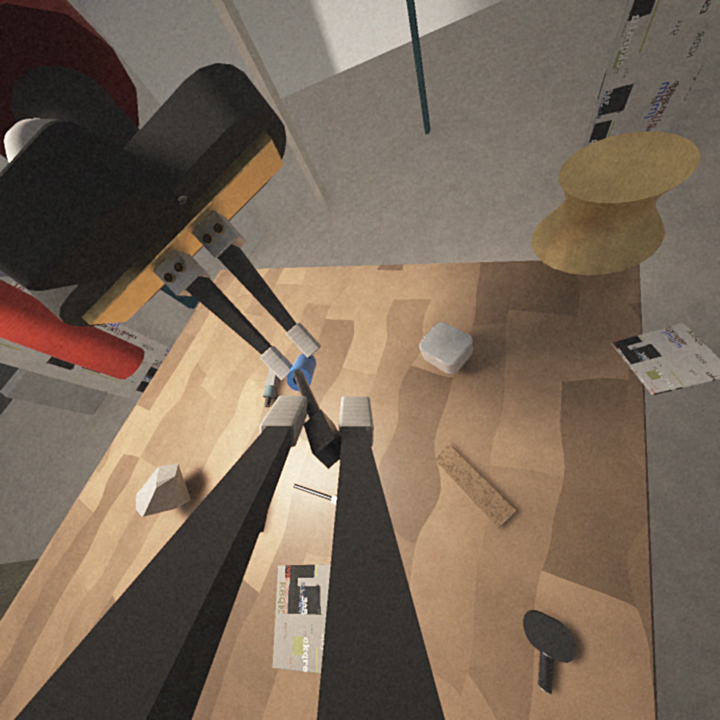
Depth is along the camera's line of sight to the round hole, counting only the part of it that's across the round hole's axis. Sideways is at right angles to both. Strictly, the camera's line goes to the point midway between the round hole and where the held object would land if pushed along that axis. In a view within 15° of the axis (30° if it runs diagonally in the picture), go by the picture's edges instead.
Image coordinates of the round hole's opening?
(299, 380)
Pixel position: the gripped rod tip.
(298, 373)
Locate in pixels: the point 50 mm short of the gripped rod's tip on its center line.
(318, 422)
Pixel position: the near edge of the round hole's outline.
(301, 375)
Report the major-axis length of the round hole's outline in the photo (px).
12 px
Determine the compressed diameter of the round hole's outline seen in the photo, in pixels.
11 px
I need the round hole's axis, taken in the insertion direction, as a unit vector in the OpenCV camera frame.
[-0.08, -0.27, 0.96]
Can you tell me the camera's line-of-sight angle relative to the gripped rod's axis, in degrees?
19.0 deg
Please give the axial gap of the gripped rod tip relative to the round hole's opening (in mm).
9.8 mm
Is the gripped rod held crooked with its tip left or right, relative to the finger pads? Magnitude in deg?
Left, 18.7 deg
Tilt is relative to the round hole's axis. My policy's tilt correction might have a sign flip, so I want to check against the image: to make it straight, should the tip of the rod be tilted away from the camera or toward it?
The tip should be tilted toward the camera.
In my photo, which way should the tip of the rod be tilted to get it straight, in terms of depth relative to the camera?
Toward the camera
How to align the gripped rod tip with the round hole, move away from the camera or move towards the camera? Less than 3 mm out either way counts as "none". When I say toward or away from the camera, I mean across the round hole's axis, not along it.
Away
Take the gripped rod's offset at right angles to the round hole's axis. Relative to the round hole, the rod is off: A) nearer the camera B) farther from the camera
A
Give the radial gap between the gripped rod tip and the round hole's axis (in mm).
7.0 mm
